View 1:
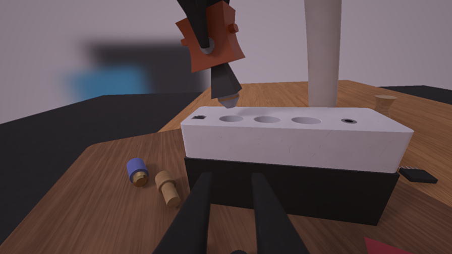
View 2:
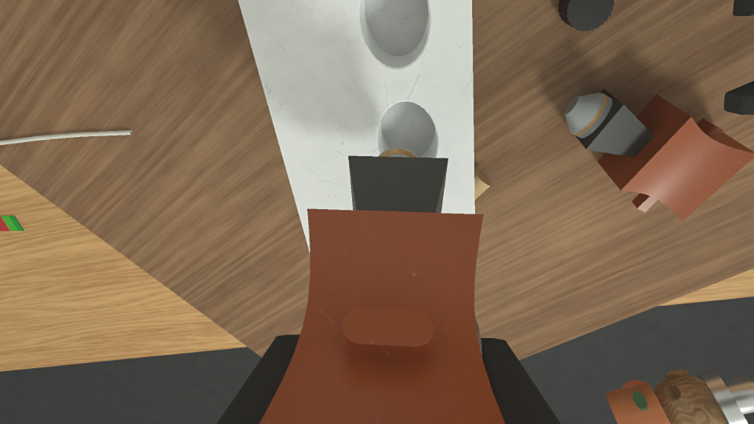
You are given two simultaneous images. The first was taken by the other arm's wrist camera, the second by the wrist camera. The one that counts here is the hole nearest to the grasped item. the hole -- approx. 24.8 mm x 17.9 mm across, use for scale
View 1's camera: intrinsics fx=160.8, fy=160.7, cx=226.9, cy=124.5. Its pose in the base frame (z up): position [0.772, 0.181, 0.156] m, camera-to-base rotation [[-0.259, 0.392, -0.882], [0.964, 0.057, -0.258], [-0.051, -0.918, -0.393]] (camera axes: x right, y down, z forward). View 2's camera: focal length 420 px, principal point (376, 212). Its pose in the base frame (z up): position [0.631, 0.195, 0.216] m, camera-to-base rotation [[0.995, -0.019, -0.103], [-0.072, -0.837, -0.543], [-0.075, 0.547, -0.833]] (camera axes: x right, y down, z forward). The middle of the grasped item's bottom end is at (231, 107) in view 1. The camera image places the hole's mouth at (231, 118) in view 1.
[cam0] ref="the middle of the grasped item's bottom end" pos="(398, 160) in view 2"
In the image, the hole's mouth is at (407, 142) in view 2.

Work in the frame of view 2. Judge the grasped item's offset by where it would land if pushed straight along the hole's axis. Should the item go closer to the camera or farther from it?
Closer
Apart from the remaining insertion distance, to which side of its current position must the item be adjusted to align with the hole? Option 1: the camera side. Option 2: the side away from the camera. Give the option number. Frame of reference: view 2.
1
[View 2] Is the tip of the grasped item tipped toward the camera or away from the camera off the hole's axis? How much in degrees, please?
Toward, 13 deg
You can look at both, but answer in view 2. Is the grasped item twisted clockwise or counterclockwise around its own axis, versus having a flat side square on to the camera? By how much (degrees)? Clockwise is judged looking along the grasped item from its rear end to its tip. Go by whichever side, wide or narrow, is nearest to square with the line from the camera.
Counterclockwise, 1 deg
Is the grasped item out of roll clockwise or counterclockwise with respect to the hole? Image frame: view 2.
Clockwise
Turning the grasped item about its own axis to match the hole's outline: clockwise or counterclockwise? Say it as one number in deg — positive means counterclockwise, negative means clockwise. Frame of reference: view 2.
8
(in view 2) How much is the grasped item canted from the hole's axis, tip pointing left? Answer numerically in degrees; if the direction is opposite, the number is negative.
1
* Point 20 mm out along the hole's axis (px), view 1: (230, 98)
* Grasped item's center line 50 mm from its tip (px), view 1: (216, 53)
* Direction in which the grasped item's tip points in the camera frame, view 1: [0.26, 0.91, 0.32]
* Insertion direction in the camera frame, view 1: [0.05, 0.92, 0.39]
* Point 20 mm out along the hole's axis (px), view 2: (406, 173)
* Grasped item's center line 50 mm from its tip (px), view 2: (391, 319)
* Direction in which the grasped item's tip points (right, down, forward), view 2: [0.06, -0.72, 0.69]
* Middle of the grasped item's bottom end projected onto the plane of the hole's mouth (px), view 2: (399, 144)
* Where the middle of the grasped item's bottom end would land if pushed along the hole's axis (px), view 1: (231, 117)
